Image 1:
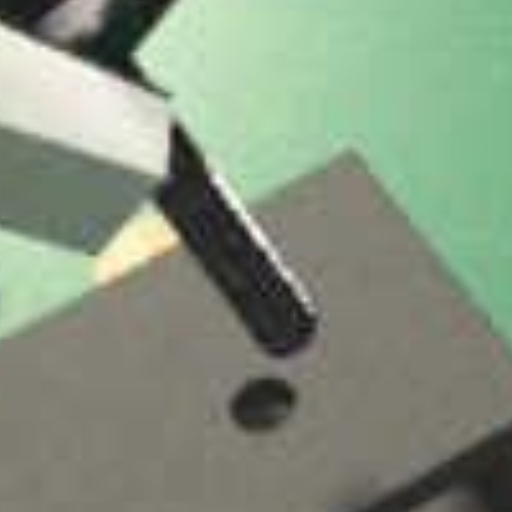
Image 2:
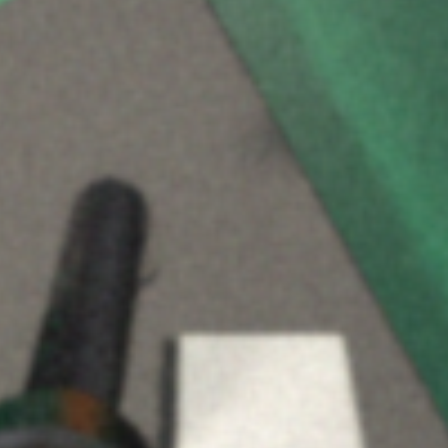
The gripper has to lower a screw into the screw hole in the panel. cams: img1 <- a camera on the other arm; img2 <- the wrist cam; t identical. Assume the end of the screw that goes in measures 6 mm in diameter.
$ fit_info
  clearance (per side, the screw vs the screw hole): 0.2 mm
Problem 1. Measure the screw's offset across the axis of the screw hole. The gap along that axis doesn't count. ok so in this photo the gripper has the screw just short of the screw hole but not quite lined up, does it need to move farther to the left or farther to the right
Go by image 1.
farther to the left
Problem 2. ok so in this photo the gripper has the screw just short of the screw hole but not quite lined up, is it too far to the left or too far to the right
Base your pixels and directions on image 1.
too far to the right
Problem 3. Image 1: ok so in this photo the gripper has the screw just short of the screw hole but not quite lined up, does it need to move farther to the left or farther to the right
farther to the left
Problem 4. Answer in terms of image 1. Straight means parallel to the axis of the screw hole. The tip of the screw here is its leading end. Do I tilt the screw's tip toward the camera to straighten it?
No.
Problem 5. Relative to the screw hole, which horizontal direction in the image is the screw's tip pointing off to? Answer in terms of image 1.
Right
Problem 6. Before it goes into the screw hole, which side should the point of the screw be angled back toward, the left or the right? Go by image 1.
It should be angled back toward the left.
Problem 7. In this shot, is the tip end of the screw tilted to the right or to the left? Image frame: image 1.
It's tilted to the right.
